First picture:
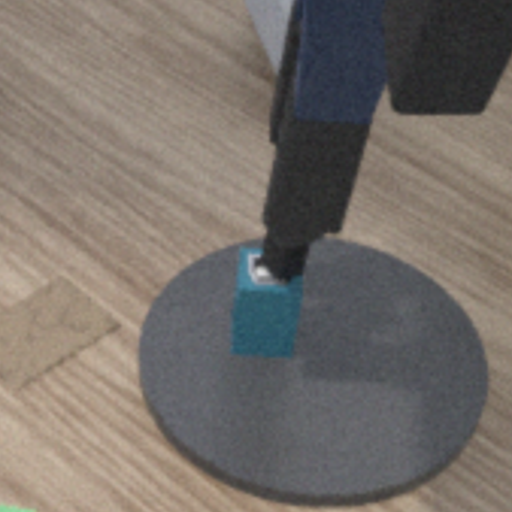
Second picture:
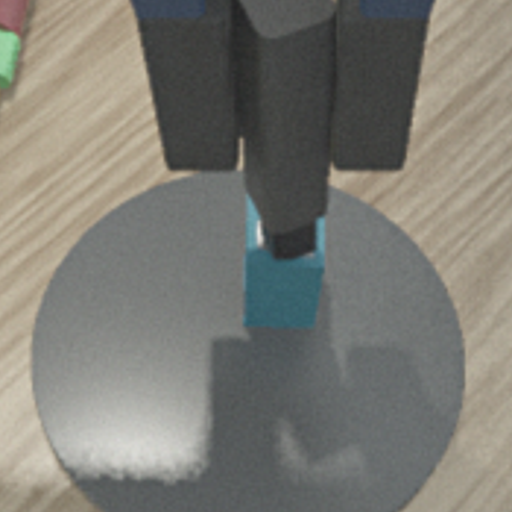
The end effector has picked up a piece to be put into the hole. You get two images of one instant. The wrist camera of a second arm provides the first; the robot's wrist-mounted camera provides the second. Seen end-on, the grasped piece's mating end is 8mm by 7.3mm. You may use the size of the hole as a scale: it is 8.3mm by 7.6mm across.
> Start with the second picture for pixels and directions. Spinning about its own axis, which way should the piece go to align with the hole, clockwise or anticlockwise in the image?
It should go clockwise.

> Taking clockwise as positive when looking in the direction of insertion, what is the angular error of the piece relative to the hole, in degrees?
-25°

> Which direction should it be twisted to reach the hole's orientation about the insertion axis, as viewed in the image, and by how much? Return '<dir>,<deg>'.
clockwise,25

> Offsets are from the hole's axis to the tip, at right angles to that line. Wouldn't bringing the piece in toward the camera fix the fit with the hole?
No

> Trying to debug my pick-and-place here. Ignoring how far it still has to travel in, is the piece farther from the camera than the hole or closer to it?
Closer

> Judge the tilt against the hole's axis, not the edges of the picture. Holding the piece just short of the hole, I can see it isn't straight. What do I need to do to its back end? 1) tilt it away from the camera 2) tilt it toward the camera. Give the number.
1

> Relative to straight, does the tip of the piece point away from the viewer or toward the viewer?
away

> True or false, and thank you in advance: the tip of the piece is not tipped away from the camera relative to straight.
False

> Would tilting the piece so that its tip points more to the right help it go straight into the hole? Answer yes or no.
no
